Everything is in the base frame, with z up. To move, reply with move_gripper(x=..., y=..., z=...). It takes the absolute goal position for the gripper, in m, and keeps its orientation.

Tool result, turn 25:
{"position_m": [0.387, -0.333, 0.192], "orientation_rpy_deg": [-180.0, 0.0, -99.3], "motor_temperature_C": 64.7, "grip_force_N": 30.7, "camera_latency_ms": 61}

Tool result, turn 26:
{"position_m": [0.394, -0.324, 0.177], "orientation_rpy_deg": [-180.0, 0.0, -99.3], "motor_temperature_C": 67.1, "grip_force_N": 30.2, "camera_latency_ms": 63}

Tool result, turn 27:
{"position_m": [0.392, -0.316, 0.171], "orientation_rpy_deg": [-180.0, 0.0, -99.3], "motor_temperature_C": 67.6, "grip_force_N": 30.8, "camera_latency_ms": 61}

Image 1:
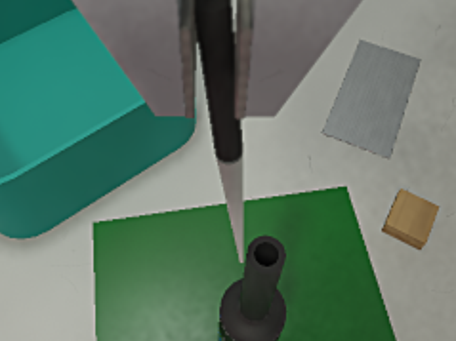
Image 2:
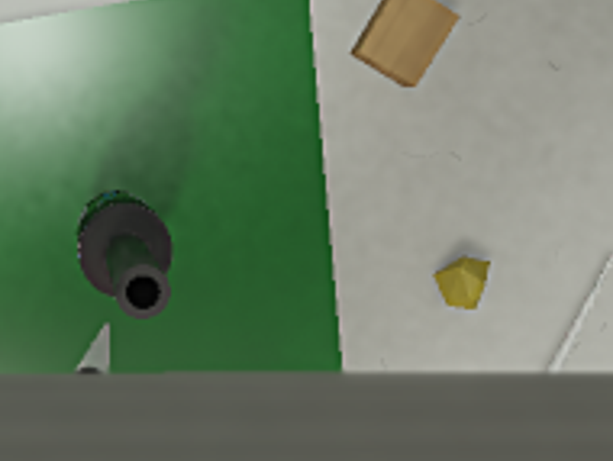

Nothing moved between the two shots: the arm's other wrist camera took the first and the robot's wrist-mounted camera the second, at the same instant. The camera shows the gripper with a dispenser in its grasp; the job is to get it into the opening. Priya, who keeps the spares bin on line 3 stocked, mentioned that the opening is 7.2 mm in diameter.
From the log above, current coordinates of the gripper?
[0.392, -0.316, 0.171]
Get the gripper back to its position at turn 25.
move_gripper(x=0.387, y=-0.333, z=0.192)
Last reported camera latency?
61 ms
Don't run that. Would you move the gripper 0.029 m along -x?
move_gripper(x=0.363, y=-0.316, z=0.171)
